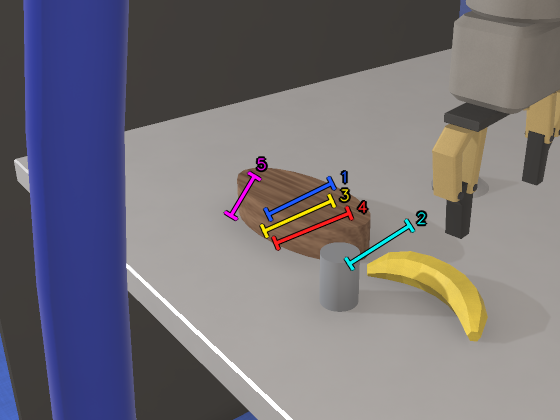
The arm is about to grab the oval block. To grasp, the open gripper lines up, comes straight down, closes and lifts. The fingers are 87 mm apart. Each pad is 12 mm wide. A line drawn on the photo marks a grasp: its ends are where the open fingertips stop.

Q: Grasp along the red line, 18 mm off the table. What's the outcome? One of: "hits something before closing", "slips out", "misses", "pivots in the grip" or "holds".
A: hits something before closing
